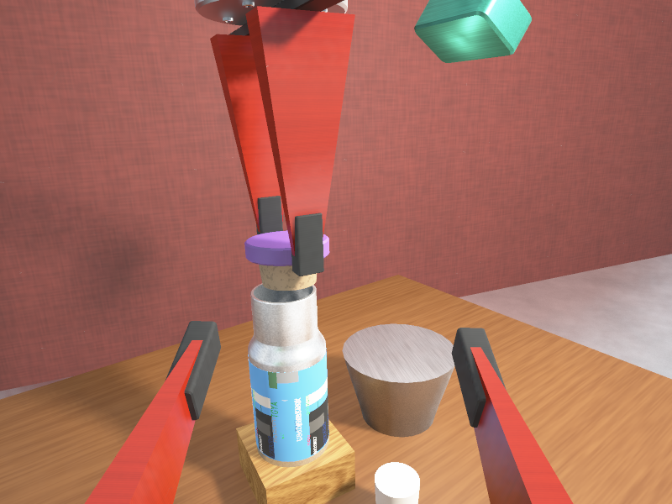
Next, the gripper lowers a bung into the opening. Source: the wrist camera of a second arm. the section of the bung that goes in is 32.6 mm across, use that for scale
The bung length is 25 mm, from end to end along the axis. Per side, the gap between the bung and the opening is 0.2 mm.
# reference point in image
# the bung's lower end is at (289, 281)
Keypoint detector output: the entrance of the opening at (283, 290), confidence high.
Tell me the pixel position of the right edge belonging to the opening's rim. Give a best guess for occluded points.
(313, 288)
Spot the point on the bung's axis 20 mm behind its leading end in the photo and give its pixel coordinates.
(287, 247)
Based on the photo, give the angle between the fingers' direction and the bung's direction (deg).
3.3°
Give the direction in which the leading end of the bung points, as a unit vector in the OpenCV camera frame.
[0.03, 0.97, 0.24]
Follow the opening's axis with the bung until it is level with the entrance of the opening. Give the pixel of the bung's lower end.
(289, 288)
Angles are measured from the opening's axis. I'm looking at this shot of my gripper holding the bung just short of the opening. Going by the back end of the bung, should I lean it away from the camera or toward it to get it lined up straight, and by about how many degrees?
Toward the camera, 3.3°
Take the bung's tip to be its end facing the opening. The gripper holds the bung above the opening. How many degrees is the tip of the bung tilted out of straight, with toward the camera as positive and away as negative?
+3.3°
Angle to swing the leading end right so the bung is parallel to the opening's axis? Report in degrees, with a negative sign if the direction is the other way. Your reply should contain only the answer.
0.2
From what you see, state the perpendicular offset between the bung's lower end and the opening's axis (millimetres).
4.1 mm
